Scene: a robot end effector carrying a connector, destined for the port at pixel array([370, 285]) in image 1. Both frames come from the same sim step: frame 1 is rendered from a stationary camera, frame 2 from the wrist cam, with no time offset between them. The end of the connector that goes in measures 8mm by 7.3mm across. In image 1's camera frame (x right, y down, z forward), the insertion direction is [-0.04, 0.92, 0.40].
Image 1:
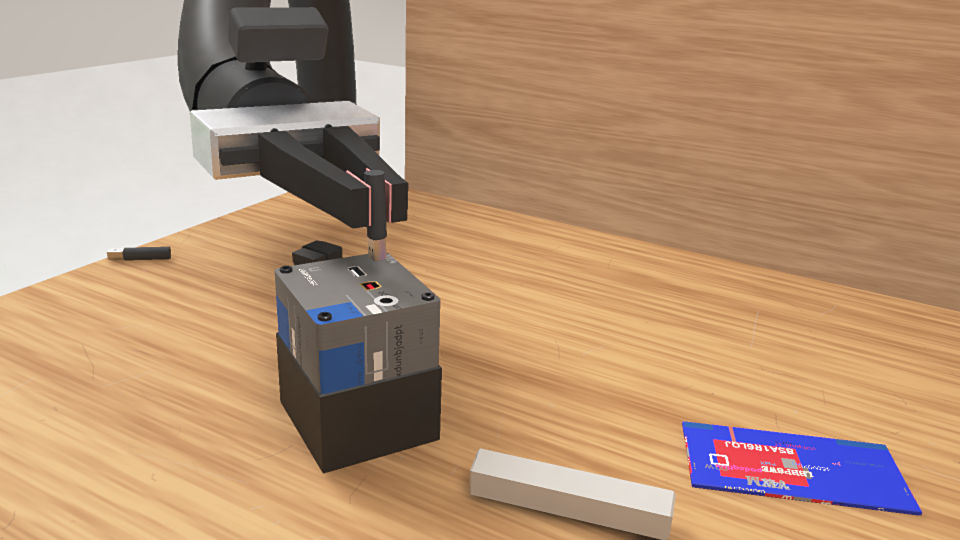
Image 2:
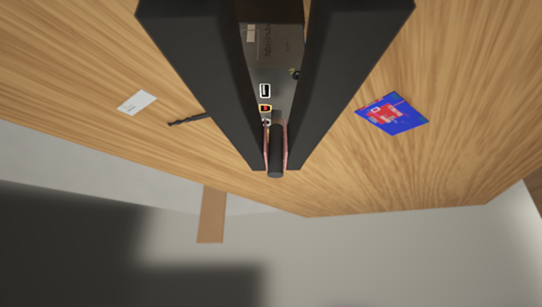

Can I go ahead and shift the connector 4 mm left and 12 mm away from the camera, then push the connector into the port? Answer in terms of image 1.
No. That move goes the wrong way. Turn the connector 2.1 deg clockwise, as seen from its back end. Shift the connector 4 mm left and 12 mm toward the camera. Then push it straight in.
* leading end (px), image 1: (377, 258)
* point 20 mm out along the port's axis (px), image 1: (370, 249)
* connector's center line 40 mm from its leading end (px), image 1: (374, 184)
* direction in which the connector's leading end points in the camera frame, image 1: [-0.01, 0.92, 0.38]
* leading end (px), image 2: (276, 112)
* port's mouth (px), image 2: (265, 108)
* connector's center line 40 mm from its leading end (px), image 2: (275, 165)
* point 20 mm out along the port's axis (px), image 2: (265, 131)
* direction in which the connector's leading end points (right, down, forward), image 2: [0.02, -0.90, 0.44]
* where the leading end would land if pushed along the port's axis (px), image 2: (276, 100)
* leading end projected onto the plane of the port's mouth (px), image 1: (378, 276)
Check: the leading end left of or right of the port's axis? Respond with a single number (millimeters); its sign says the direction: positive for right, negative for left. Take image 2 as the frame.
+8
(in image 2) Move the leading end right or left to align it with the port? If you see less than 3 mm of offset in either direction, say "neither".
left
